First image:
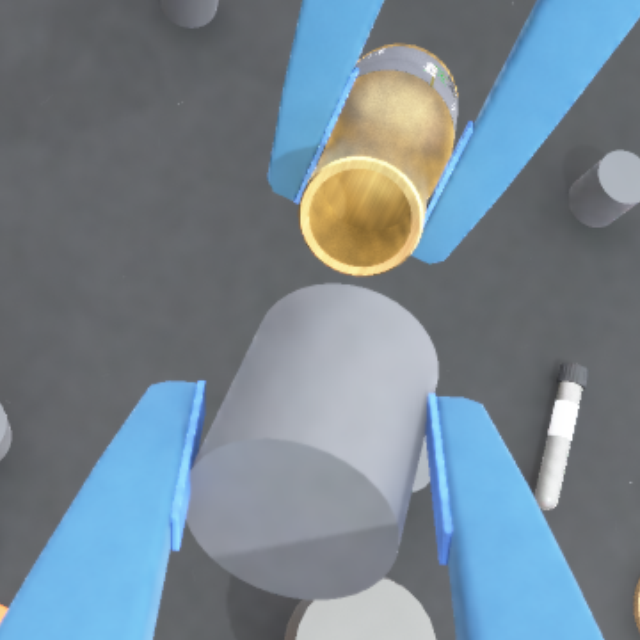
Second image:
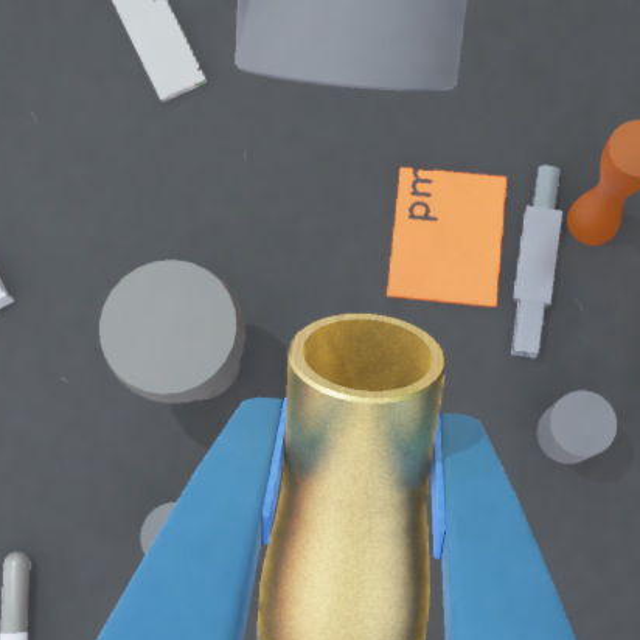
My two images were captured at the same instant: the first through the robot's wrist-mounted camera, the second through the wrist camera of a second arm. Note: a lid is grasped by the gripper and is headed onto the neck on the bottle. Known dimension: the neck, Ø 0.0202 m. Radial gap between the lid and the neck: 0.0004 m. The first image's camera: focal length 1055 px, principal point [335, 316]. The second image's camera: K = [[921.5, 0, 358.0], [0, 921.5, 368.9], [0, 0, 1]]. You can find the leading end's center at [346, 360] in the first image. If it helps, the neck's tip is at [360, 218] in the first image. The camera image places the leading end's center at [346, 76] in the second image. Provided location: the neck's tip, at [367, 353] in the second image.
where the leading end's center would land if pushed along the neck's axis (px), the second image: [330, 319]
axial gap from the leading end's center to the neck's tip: 32.4 mm
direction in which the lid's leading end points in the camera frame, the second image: [-0.09, 0.92, 0.38]
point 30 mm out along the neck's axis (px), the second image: [389, 122]
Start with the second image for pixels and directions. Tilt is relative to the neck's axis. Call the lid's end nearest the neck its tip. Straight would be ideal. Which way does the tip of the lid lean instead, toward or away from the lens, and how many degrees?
Toward the lens, 12°
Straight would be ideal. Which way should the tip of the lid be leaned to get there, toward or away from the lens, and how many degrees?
Away from the lens, 12°
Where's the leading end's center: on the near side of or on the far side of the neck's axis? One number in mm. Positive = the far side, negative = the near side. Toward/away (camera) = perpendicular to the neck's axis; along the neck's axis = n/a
7.4
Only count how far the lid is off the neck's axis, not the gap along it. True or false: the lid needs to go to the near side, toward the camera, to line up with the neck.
True
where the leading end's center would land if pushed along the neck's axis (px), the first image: [371, 270]
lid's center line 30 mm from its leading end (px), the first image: [290, 520]
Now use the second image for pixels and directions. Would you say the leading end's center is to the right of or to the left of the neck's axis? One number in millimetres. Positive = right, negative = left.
-5.2
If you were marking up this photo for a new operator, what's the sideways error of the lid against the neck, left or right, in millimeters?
Left, 5.2 mm
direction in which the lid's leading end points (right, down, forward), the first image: [0.22, -0.57, 0.79]
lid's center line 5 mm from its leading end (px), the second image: [350, 29]
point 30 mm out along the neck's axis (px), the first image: [334, 292]
